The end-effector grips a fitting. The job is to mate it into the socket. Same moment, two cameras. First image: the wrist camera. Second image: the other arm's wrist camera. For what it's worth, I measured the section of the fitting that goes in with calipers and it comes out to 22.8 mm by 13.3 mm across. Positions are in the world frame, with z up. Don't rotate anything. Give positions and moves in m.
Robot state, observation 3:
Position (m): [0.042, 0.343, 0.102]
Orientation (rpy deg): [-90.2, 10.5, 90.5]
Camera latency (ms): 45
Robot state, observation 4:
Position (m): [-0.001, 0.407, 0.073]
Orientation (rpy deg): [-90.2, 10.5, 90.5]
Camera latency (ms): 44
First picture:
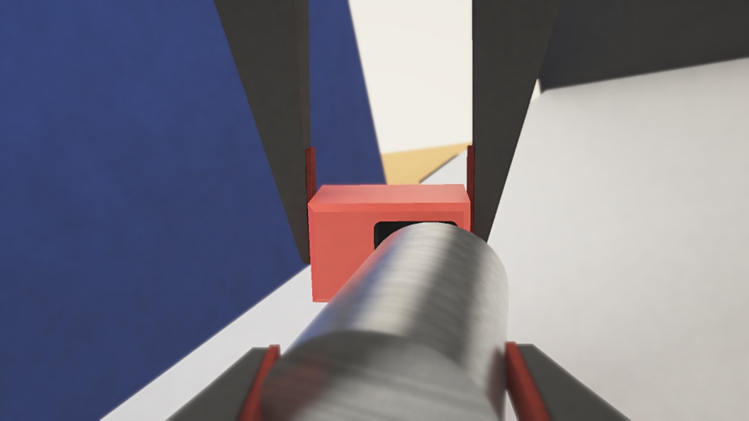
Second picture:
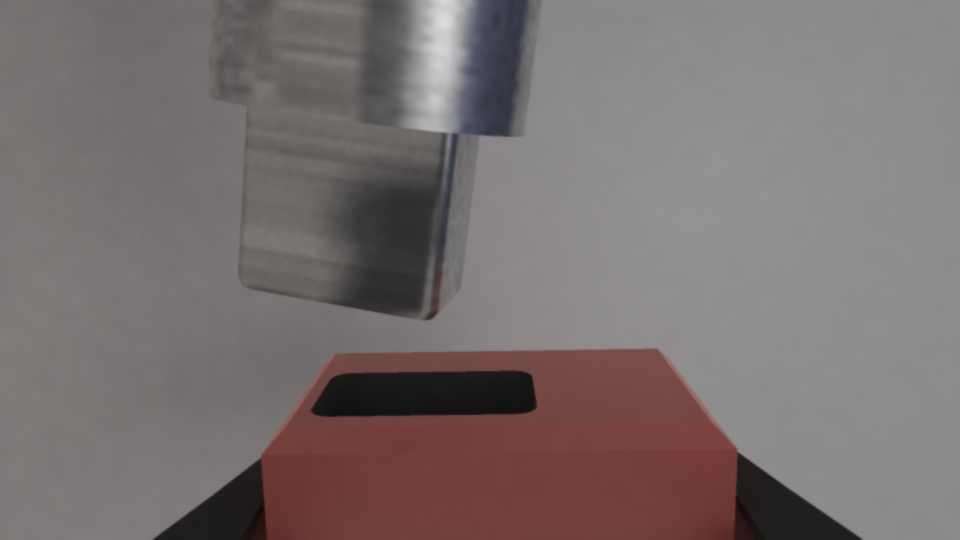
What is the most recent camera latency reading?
44 ms
